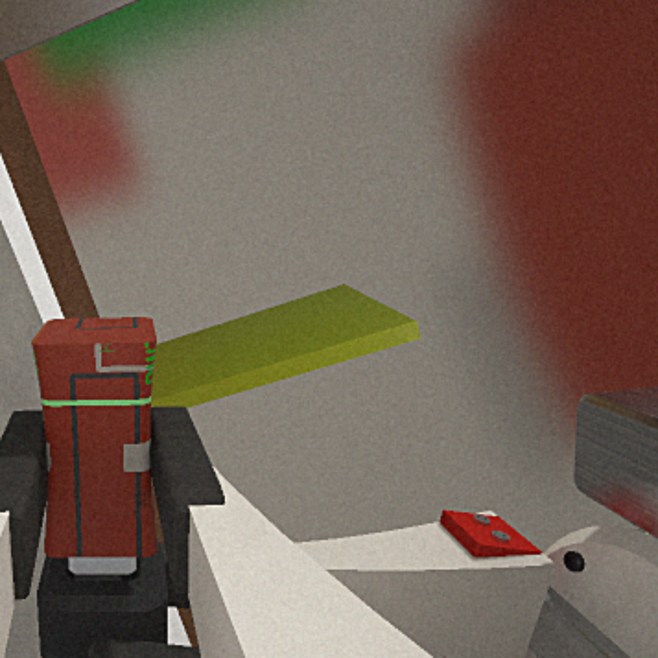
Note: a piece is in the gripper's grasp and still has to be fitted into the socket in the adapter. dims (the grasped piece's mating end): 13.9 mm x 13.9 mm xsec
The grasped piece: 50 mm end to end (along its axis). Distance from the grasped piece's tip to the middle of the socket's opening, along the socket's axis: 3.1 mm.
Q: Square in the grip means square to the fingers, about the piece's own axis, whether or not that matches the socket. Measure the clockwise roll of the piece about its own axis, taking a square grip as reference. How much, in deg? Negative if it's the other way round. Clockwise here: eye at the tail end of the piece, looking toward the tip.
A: 3
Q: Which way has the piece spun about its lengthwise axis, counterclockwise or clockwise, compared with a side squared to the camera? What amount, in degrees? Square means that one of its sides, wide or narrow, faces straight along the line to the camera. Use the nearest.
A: clockwise, 4°
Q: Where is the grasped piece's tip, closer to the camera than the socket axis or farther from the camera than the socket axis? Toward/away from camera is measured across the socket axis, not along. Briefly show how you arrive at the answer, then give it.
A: Tip at [104, 554], socket at [104, 557]
Gap along the axis ≈ 3.1 mm
Pushed straight in, it lands at [104, 567]
Its miss has a component of 10.1 px closer to the camera
Scale that way ≈ 2.79 px/mm
Offset = 10.1 / 2.79 = 3.6 mm
Answer: closer
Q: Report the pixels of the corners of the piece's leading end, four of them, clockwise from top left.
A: [76, 537], [134, 536], [135, 573], [70, 574]
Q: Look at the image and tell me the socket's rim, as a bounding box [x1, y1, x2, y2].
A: [68, 538, 137, 578]
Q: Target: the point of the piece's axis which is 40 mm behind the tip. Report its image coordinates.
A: [98, 376]
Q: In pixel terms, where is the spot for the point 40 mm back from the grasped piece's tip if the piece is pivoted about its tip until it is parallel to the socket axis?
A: [98, 376]
